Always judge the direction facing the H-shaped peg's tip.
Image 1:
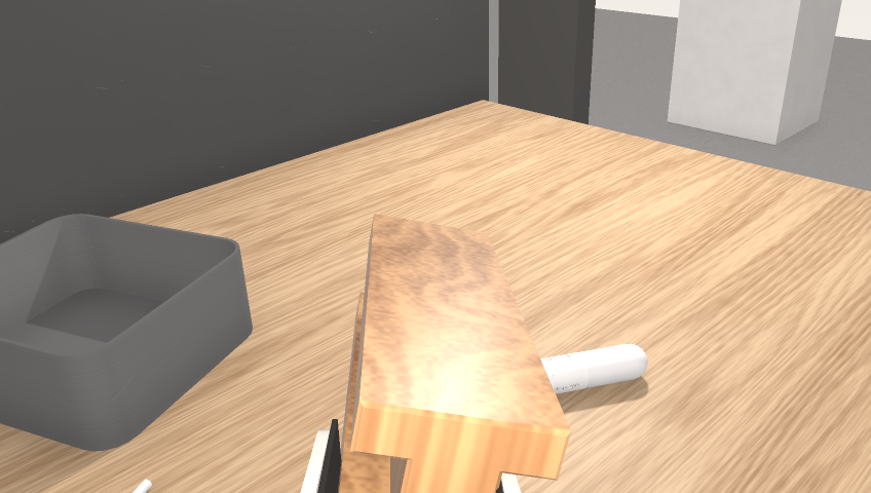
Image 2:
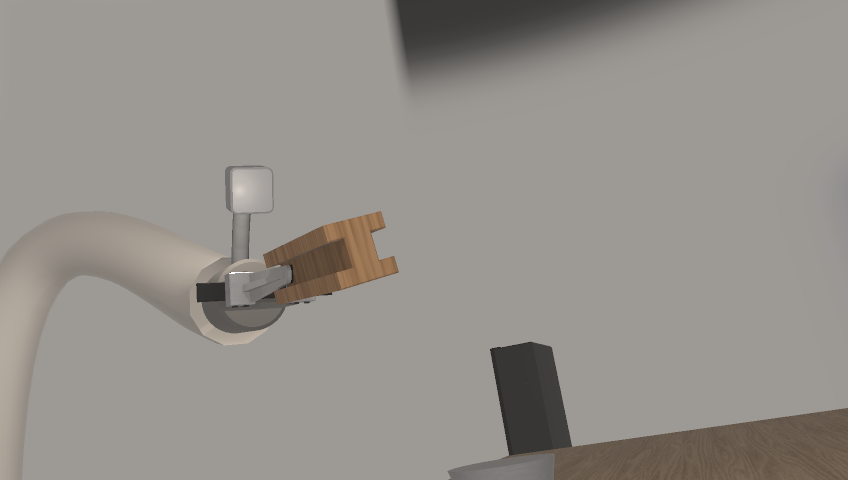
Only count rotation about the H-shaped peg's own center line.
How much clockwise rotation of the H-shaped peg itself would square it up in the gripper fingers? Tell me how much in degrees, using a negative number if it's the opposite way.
13
